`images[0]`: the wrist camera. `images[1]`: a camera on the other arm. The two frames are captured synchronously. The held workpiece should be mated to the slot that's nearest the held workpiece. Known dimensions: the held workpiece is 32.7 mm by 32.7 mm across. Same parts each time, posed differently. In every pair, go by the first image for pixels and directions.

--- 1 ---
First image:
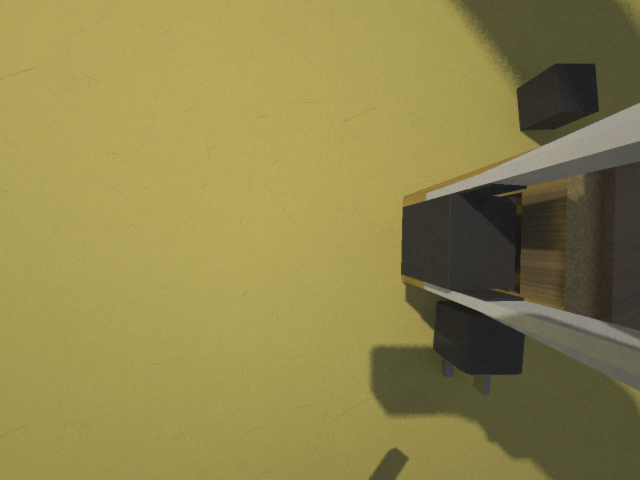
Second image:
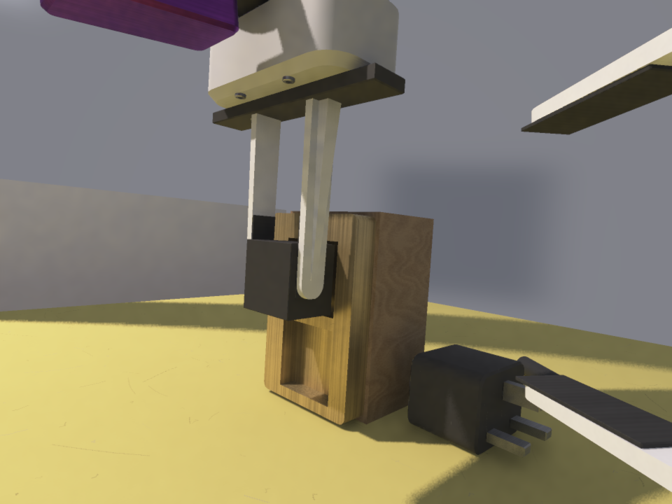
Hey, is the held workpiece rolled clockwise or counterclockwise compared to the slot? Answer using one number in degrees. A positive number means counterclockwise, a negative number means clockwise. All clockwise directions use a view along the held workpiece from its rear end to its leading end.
0
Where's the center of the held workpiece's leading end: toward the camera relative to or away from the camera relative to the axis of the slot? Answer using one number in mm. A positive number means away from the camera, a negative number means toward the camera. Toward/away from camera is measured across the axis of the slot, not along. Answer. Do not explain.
0.0
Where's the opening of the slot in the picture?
(478,242)
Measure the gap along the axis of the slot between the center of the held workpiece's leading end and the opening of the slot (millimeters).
0.1 mm

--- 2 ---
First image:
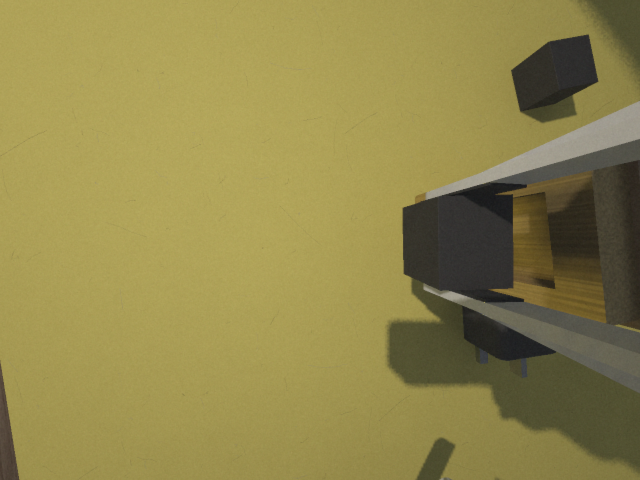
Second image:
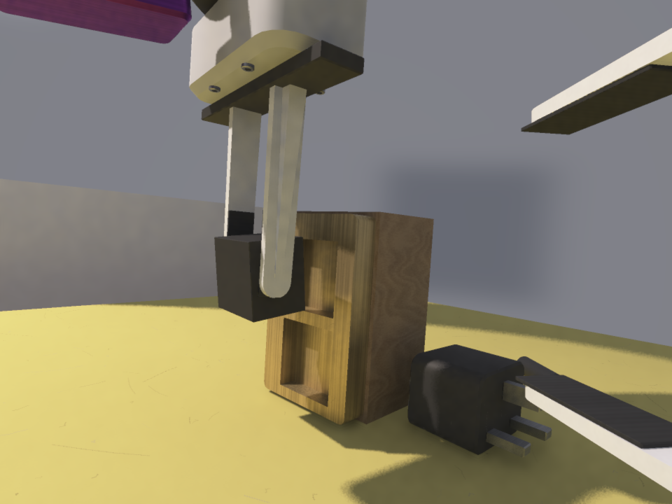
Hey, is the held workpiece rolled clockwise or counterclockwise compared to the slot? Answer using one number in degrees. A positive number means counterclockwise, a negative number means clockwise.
0
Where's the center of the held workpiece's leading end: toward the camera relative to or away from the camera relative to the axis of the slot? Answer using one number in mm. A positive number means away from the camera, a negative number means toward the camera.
-3.4
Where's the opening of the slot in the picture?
(503,240)
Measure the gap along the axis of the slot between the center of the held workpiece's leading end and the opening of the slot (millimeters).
14.6 mm

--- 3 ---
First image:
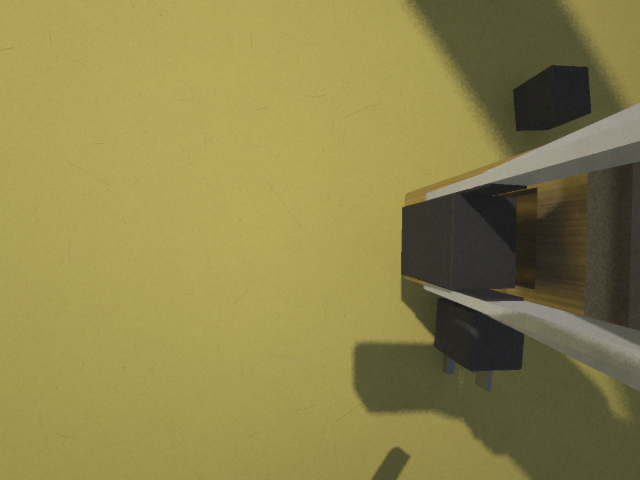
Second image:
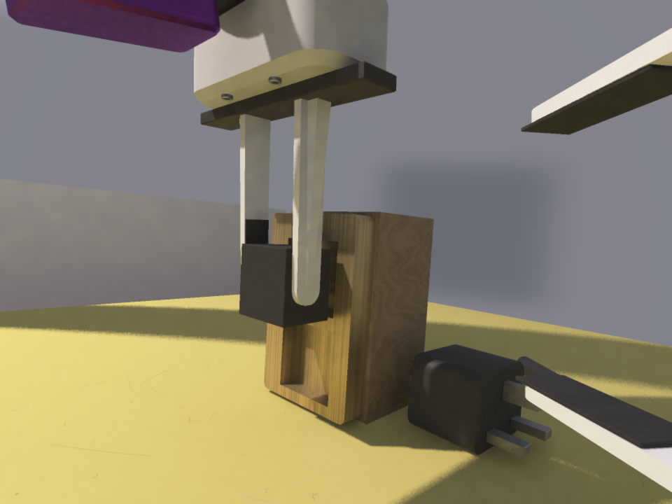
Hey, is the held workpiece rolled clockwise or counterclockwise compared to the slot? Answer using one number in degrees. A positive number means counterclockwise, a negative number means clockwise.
0
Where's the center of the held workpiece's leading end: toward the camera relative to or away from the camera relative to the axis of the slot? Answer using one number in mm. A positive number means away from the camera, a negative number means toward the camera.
1.8
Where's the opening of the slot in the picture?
(488,238)
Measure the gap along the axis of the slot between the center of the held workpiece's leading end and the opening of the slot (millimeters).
3.9 mm

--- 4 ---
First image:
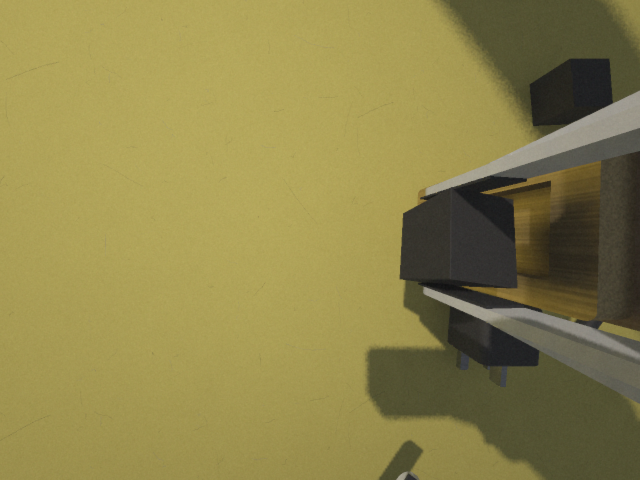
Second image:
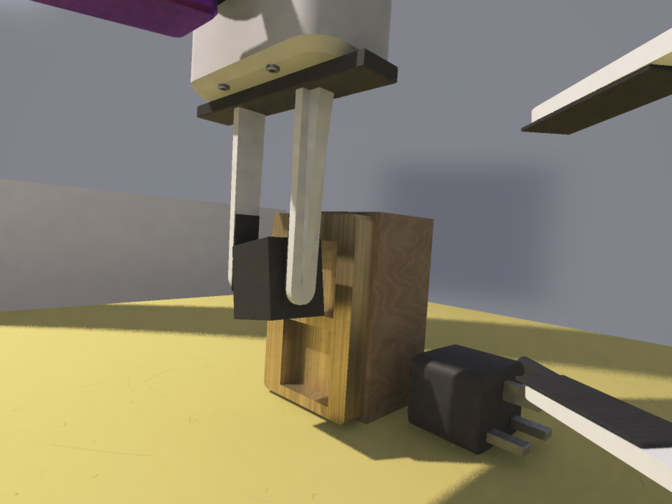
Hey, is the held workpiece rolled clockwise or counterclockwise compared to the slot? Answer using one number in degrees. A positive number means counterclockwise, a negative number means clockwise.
10
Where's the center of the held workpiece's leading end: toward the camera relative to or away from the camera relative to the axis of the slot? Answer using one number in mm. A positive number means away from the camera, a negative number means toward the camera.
0.3
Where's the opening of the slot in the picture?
(502,232)
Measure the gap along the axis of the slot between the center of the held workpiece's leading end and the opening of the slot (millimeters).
11.5 mm

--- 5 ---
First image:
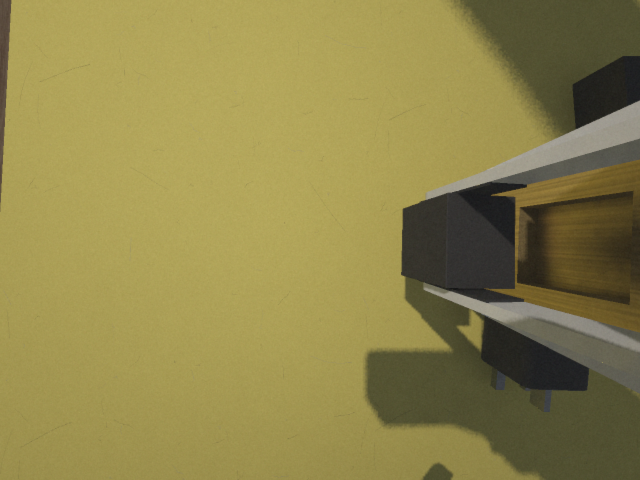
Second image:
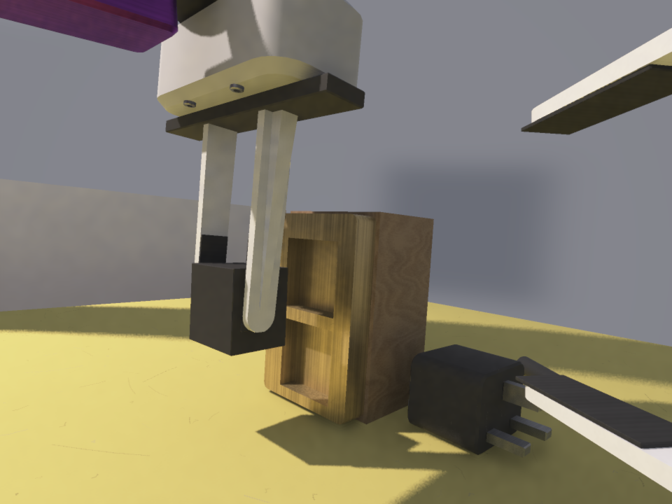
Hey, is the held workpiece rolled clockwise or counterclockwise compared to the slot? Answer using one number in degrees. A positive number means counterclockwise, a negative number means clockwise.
2
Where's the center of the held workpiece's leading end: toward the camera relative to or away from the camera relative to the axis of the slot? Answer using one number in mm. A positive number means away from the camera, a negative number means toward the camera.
10.7
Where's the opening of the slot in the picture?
(563,246)
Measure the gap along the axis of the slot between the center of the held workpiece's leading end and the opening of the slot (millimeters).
26.8 mm

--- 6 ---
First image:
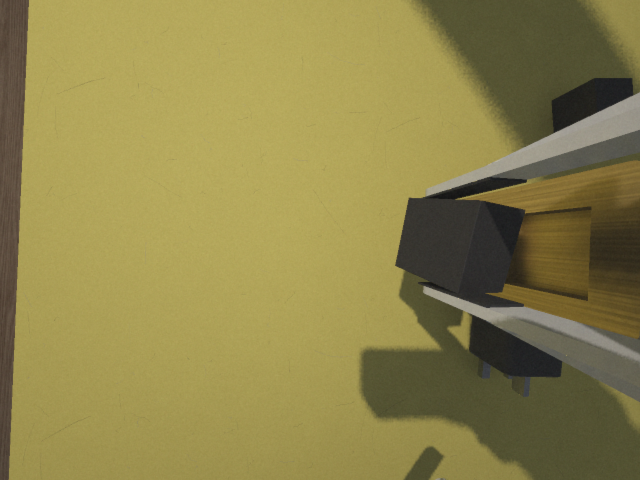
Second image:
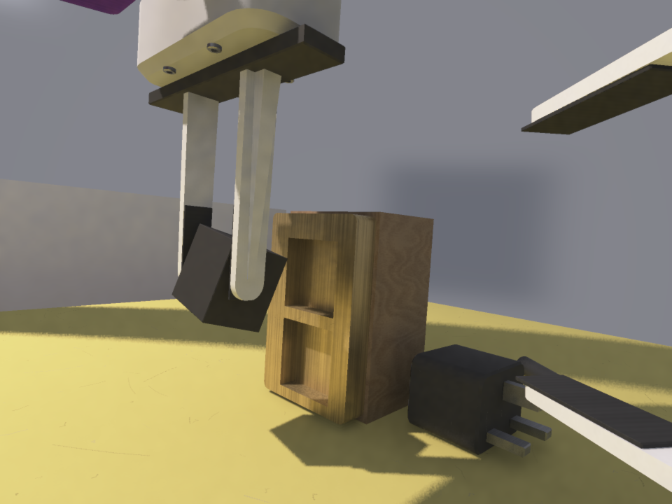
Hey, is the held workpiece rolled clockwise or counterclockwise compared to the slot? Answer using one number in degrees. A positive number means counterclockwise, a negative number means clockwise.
-10
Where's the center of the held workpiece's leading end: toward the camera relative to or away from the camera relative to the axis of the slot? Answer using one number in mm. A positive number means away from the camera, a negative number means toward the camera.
2.9
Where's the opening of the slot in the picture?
(537,251)
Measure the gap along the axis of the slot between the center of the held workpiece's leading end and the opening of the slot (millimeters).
30.7 mm
